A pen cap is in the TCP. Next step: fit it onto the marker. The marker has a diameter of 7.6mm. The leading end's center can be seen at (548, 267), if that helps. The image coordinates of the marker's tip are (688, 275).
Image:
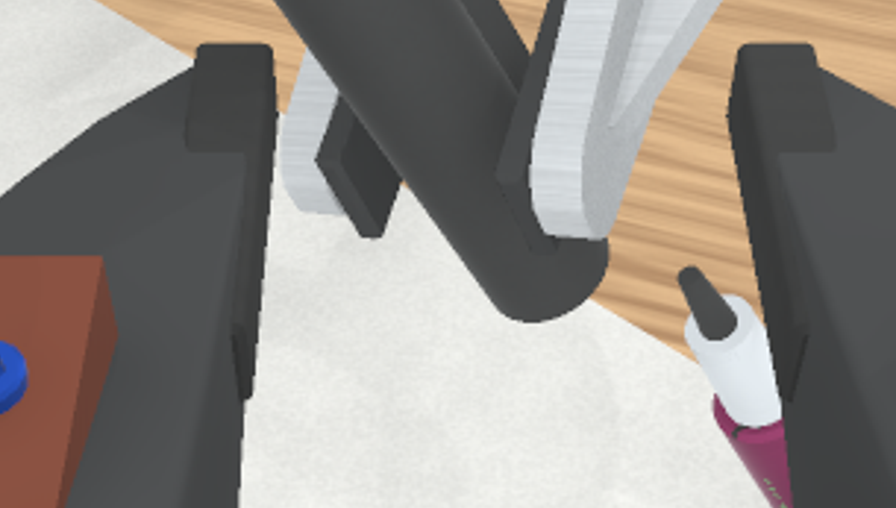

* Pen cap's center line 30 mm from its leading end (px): (396, 41)
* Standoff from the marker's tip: 12 mm
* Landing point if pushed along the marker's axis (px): (603, 346)
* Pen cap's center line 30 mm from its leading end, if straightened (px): (384, 28)
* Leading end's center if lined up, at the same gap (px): (638, 194)
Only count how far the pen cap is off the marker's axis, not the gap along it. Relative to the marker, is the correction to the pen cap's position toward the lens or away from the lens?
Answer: Away from the lens
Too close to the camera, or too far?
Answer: Too close.
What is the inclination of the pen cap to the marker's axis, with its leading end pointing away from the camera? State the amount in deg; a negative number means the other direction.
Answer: 4
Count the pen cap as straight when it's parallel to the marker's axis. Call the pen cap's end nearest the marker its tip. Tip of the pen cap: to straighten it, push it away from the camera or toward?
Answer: Toward
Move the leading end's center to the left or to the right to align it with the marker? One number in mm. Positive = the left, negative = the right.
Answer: -10
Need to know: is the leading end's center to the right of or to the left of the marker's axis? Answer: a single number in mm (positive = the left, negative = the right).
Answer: 10
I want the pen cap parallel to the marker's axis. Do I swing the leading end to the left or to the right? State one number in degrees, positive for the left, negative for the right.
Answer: -1
